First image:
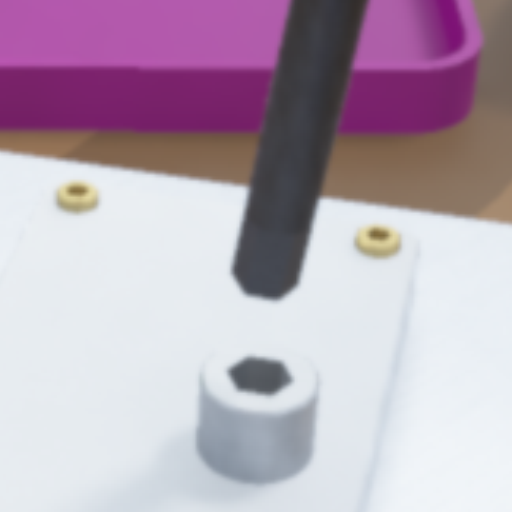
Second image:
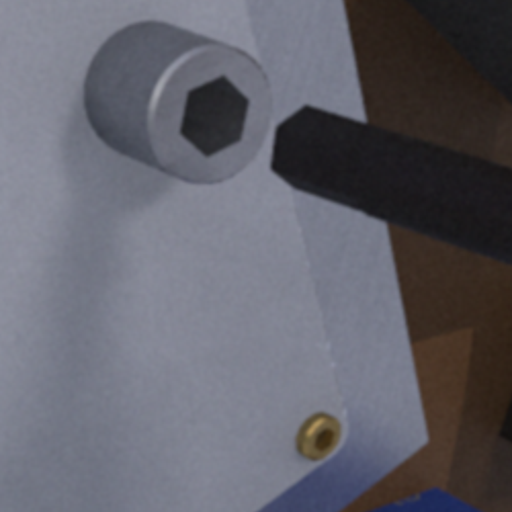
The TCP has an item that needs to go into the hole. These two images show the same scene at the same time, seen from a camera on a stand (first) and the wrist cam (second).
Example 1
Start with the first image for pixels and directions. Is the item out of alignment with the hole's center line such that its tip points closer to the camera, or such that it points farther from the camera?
Farther
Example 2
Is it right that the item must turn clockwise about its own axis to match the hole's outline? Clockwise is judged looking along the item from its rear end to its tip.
Yes
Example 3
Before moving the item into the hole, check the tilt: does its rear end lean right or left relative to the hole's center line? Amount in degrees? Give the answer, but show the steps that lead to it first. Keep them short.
Tip at [263, 282]
30 mm back along its center line: [315, 59]
If it were straight, that would be at [280, 44]
The difference has a component of 36.3 px right
At about 9.81 px/mm, that's 36.3 / 9.81 = 3.7 mm
Its rear end leans asin(3.7 / 30) = 7° that way, so its tip points left
So: Right, 7°
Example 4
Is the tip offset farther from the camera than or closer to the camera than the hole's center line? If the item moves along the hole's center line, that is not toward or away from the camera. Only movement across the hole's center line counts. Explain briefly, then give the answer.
The first image: tip at [263, 282], hole at [259, 375]
The second image: tip at [295, 145], hole at [215, 116]
Let g be the gap along the axis, d the offset away from the first image's camera, and s the offset to the right in the first image
s ≈ -0.3 mm
In the first image it looks 10.3 mm out along the axis: 0.79 g + 0.61 d = 10.3
In the second image it looks 7.1 mm out along the axis: 0.63 g - 0.59 d + 0.5 s = 7.1
Solving: g = 12.3 mm, d = 0.9 mm
So: Farther
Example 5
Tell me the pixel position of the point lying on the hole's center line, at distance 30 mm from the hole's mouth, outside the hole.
[275, 151]
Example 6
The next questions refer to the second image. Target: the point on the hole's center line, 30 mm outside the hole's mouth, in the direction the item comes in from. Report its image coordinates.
[442, 207]
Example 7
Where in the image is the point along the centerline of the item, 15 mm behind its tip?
[431, 189]
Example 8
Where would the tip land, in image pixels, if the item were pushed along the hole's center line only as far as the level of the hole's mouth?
[209, 111]
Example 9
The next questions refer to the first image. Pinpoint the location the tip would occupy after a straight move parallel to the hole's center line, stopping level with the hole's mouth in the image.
[257, 371]
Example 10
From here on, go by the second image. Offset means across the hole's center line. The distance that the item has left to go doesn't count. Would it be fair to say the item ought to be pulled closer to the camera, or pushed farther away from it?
pushed
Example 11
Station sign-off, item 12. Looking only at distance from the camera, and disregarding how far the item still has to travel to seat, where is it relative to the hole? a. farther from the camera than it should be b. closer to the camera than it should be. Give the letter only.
b
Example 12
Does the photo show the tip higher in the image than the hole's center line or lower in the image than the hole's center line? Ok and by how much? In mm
Higher, 0.3 mm
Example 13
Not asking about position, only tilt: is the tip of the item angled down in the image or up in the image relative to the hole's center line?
Down
